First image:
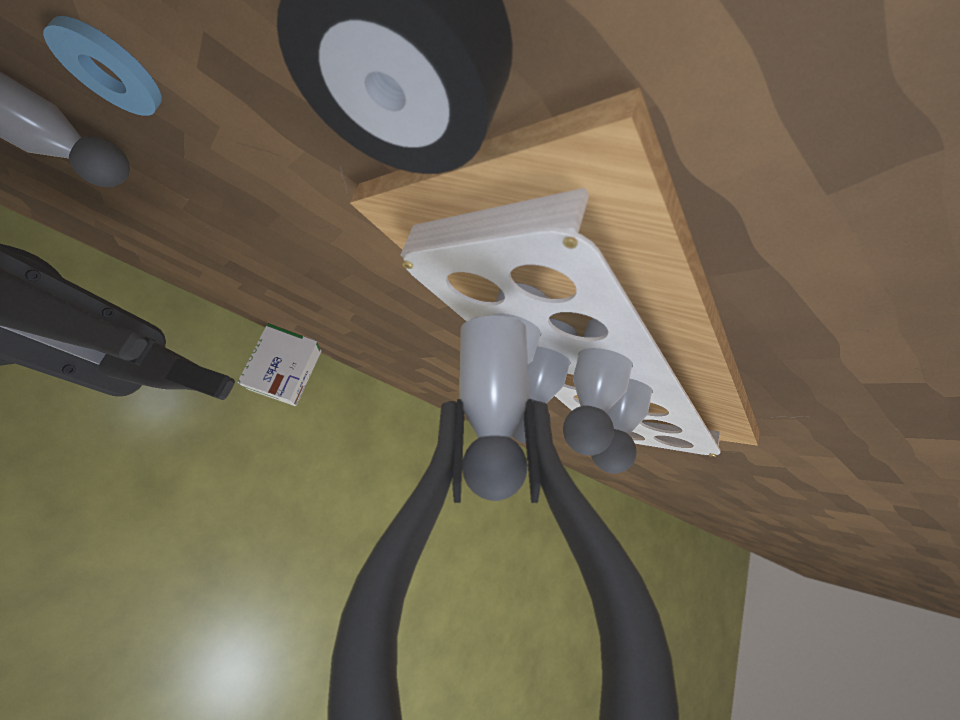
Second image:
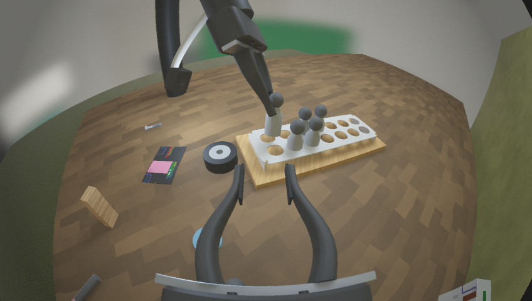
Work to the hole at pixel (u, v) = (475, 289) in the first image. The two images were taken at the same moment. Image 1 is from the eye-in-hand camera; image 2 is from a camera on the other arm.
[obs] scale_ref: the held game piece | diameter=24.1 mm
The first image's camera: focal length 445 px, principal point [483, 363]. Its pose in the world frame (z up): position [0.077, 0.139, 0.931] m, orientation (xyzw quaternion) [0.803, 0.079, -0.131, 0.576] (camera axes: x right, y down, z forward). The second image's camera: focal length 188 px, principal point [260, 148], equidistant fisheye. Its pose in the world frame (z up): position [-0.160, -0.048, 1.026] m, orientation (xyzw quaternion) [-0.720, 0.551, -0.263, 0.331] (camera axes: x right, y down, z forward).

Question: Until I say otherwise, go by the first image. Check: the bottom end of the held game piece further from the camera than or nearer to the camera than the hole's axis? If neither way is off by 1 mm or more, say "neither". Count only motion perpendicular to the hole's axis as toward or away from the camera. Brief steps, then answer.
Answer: The first image: leading end at [493, 328], hole at [475, 289]
The second image: leading end at [272, 134], hole at [275, 150]
Let g be the gap along the axis, d the offset away from the first image's camera, and s the offset to the right in the first image
s ≈ 11.4 mm
In the first image it looks 10.8 mm out along the axis: 0.9 g + 0.44 d - 0.02 s = 10.8
In the second image it looks -6.4 mm across the axis (right is positive): 0.95 d + 0.3 s = -6.4
Solving: g = 17.3 mm, d = -10.3 mm
=> nearer
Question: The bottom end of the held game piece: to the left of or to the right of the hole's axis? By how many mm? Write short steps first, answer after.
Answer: Leading end at [493, 328], hole at [475, 289]
Gap along the axis ≈ 17.3 mm
Pushed straight in, it lands at [507, 288]
Its miss has a component of 29.4 px to the right
Scale that way ≈ 2.57 px/mm
Offset = 29.4 / 2.57 = 11.4 mm
=> 11.4 mm right
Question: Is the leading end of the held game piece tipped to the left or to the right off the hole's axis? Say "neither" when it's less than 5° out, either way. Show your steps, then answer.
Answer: Leading end at [493, 328]
50 mm back along its center line: [494, 467]
If it were straight, that would be at [449, 460]
The difference has a component of 44.8 px to the right
At about 3.01 px/mm, that's 44.8 / 3.01 = 14.9 mm
Its rear end leans asin(14.9 / 50) = 17° that way, so its leading end points to the left
=> left
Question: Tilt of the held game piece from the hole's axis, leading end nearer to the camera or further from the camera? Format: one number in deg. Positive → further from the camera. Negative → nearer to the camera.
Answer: 3
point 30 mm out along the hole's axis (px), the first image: [450, 357]
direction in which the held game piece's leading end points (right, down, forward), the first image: [0.00, -0.94, 0.33]
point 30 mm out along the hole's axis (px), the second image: [276, 132]
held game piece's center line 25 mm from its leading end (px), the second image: [274, 117]
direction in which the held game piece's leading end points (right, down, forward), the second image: [-0.08, 0.92, 0.39]
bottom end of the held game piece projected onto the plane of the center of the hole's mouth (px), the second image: [271, 143]
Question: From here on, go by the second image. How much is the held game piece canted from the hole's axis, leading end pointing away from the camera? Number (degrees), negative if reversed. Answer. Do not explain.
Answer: -17
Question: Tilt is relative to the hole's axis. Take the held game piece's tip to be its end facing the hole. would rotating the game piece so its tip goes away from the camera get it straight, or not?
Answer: yes
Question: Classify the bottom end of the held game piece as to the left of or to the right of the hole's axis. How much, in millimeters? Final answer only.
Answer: 6.2 mm left
